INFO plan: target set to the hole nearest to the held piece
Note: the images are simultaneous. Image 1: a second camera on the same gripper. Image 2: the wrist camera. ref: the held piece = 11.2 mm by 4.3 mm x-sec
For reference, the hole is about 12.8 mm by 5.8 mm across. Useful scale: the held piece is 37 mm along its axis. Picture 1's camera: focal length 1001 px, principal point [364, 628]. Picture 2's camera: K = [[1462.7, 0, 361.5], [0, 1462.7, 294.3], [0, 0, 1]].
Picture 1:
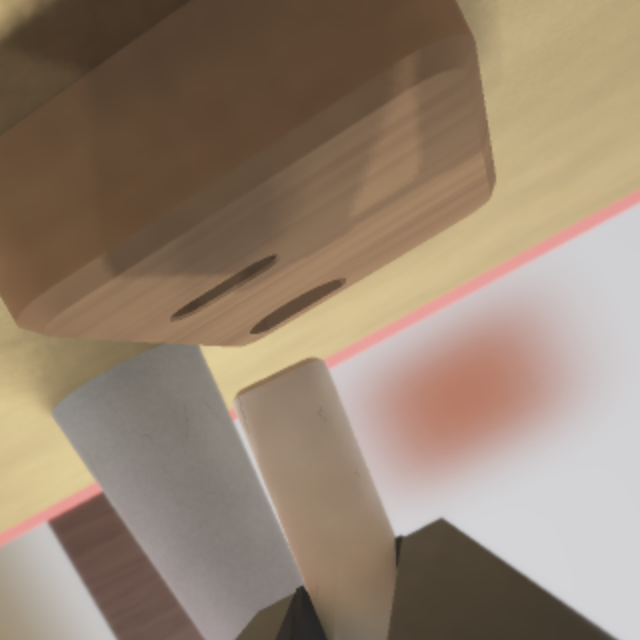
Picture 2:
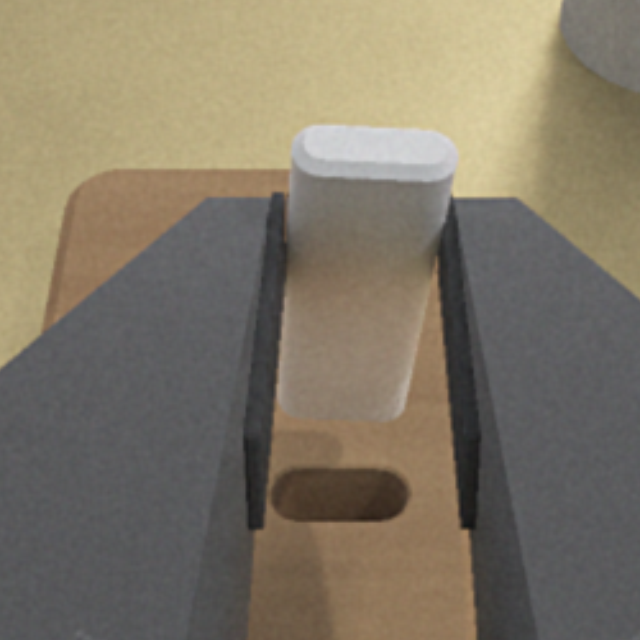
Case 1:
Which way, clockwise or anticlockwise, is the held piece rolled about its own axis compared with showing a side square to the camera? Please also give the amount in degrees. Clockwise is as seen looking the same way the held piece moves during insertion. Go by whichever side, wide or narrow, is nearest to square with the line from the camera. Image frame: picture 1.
anticlockwise, 14°

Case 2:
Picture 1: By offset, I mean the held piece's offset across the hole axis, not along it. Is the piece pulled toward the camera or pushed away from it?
pushed

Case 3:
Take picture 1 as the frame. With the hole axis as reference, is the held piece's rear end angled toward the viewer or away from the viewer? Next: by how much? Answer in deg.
toward, 9°

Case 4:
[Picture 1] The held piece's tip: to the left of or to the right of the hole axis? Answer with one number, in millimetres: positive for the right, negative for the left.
0.4

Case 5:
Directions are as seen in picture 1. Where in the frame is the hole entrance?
[225, 288]

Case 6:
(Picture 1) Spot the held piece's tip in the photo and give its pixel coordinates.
[276, 376]

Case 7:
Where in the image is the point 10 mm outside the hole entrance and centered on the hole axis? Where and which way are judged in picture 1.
[272, 376]

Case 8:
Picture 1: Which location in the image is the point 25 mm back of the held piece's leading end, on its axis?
[362, 592]

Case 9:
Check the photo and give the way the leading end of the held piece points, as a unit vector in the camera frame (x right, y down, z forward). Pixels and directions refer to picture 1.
[-0.37, -0.93, 0.00]

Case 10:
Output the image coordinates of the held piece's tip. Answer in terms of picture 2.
[341, 402]

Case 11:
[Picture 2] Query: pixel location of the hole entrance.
[338, 493]

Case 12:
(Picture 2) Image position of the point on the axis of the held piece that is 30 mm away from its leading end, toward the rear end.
[367, 209]

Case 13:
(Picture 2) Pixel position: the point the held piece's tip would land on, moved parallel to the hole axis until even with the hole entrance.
[342, 466]

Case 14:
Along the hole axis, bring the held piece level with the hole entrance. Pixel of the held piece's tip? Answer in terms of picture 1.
[230, 291]
